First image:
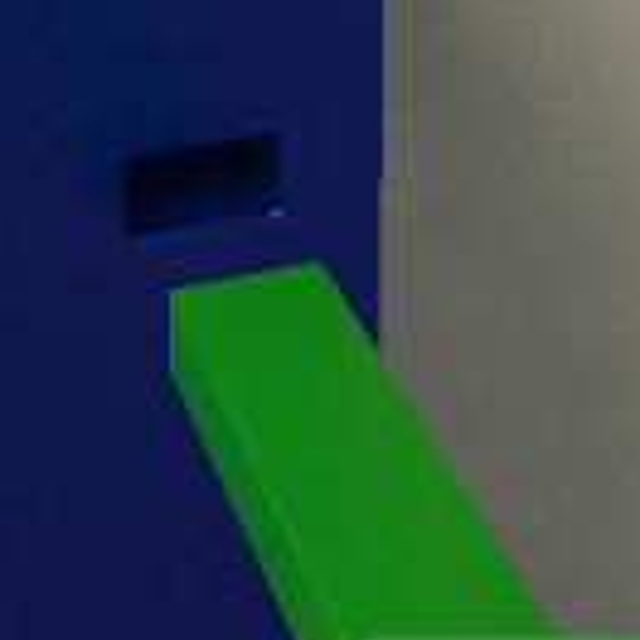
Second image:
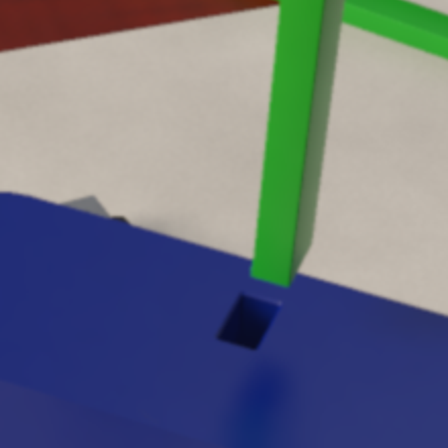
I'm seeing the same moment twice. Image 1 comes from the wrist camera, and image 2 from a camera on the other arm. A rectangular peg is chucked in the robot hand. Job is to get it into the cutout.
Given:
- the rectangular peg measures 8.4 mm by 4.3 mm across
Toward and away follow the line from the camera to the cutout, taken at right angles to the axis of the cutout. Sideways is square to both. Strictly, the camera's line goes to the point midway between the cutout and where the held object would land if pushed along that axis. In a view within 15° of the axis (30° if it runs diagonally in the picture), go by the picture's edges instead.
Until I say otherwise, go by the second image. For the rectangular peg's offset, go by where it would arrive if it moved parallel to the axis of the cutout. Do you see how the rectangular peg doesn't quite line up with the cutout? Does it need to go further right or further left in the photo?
It needs to go further left.
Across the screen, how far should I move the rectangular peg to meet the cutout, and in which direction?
2.8 mm to the left
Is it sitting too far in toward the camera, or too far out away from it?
Too far in toward the camera
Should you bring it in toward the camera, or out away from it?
Out away from it
